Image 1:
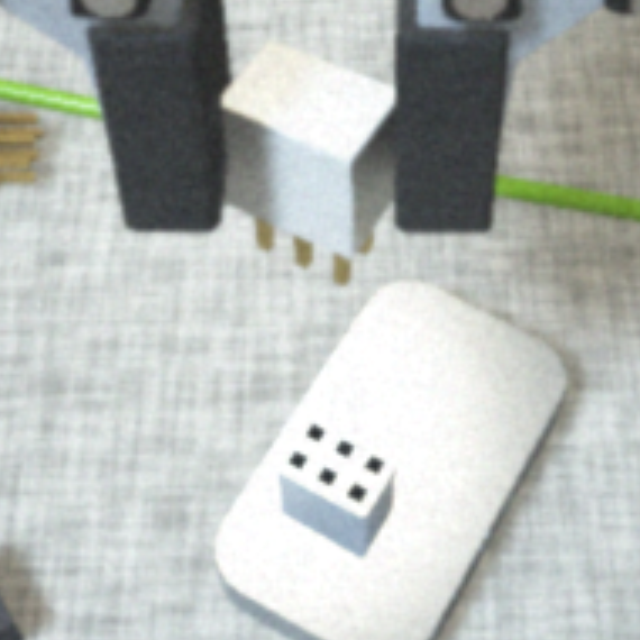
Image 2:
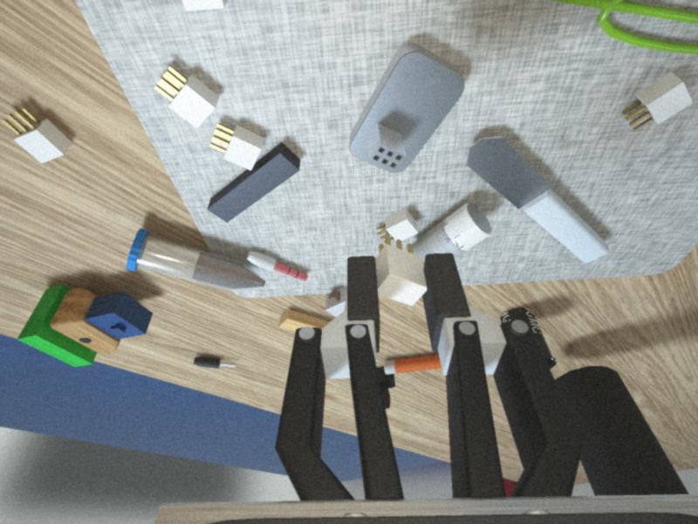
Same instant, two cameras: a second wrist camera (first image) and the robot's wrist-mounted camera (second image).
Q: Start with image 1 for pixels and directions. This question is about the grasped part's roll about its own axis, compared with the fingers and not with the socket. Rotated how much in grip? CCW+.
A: -28°
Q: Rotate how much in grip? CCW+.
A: +28°
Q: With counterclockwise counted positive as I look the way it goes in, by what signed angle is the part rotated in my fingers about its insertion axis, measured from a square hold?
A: -28°
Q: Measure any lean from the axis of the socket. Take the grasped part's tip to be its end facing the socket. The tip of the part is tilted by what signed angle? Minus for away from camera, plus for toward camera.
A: +7°
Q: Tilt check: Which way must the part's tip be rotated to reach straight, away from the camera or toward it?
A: The tip must be rotated 7° away from the camera.
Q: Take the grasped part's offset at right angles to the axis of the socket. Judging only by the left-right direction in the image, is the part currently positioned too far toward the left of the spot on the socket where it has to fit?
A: Yes
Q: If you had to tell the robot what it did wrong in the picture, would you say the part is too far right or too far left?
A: I'd say it's too far left.
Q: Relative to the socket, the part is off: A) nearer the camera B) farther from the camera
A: B
